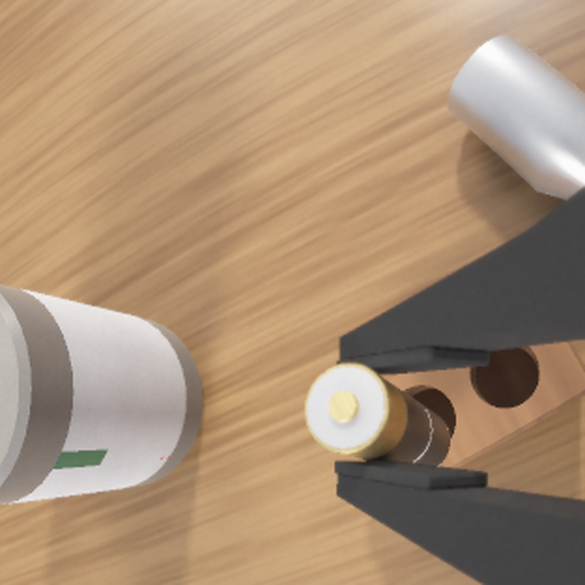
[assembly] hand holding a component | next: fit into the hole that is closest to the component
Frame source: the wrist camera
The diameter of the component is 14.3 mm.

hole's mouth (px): (421, 420)
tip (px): (420, 441)
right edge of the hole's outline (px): (456, 420)
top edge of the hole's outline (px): (421, 385)
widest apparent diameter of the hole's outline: 70 px
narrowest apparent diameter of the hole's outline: 68 px
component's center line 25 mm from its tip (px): (389, 427)
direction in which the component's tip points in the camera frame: [0.47, 0.18, 0.86]
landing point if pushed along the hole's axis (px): (427, 440)
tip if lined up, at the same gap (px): (413, 420)

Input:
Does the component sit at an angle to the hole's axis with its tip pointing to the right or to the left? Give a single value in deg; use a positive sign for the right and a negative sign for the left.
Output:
4

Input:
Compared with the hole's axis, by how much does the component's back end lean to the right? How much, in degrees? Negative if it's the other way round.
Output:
-4

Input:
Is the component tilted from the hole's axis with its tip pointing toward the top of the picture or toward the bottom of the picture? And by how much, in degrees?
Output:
8 deg down

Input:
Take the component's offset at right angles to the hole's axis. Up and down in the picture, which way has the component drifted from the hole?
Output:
Down

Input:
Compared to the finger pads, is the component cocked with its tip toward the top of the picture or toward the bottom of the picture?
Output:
down

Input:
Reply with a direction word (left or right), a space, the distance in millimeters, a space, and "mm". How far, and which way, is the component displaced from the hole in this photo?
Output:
right 1.6 mm

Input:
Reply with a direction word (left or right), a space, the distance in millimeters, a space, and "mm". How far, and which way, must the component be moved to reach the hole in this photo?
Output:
left 1.6 mm
